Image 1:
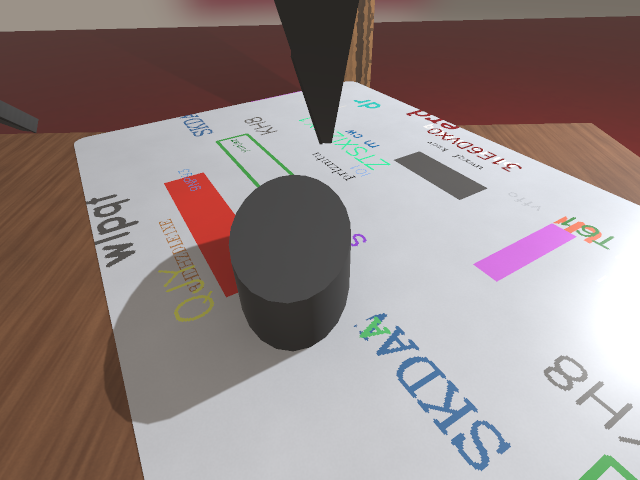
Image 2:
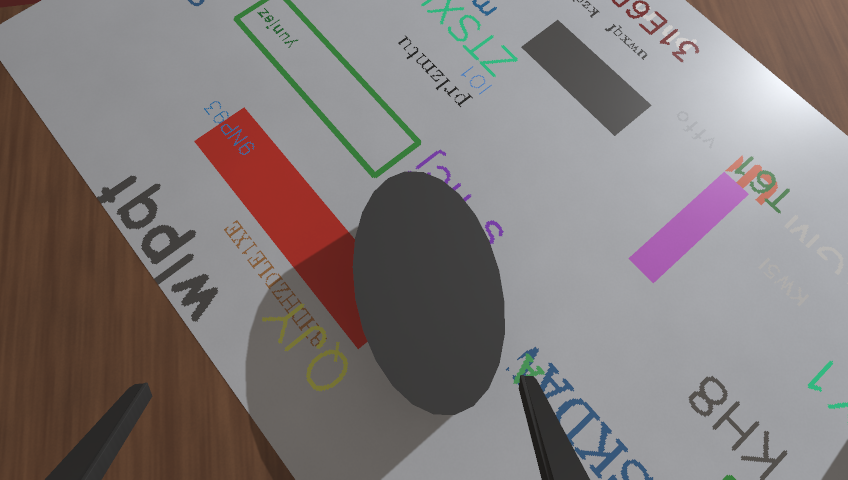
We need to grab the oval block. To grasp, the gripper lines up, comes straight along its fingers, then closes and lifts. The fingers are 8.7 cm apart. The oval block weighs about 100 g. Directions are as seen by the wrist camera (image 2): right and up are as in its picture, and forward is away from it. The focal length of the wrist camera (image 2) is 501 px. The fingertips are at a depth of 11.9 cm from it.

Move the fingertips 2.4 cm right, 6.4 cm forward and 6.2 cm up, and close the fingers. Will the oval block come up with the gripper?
No

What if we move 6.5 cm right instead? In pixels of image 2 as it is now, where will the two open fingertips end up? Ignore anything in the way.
(426, 389) and (792, 381)

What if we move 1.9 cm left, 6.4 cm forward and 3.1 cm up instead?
(194, 250) and (434, 246)
